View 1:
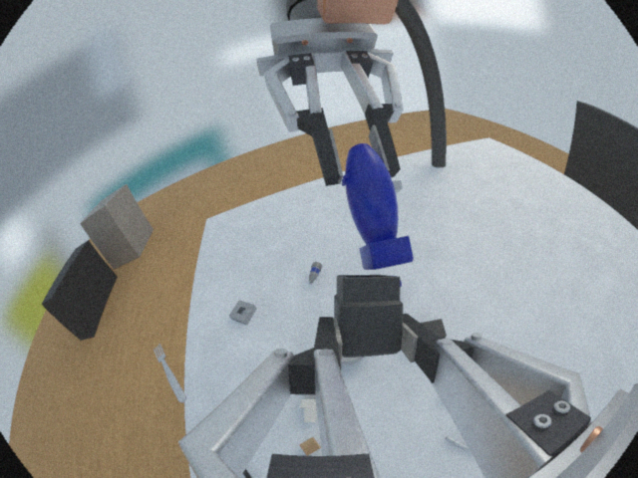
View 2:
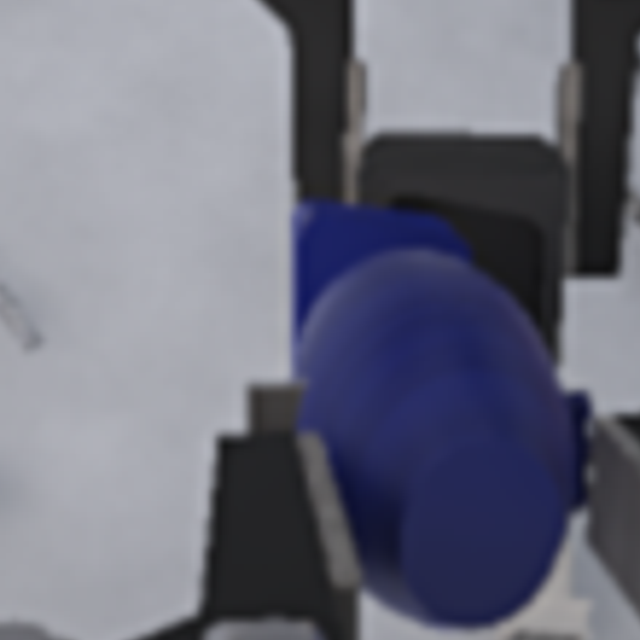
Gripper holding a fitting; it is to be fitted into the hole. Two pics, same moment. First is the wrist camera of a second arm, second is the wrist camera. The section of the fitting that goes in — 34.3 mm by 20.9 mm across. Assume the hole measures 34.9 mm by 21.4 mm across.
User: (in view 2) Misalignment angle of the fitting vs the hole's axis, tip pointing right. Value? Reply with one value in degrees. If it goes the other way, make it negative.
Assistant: -10

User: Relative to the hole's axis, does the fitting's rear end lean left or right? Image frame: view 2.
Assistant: Right

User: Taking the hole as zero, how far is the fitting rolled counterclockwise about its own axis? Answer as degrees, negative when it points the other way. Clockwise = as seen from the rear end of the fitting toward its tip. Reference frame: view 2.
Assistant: 2

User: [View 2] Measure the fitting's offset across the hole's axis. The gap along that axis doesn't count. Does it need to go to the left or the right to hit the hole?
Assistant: right

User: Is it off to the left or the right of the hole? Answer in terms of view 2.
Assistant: left
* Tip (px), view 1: x=385, y=266
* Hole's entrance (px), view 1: x=364, y=275
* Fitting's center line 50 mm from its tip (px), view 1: x=366, y=179
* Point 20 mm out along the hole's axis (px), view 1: x=364, y=239
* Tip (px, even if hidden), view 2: x=369, y=325
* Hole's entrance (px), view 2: x=460, y=324
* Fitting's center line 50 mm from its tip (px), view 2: x=439, y=457
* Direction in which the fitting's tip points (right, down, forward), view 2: [0.01, -0.02, 1.00]
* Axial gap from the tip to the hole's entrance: 5.0 mm
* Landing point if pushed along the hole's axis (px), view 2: x=371, y=316
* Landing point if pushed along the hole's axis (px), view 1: x=385, y=275
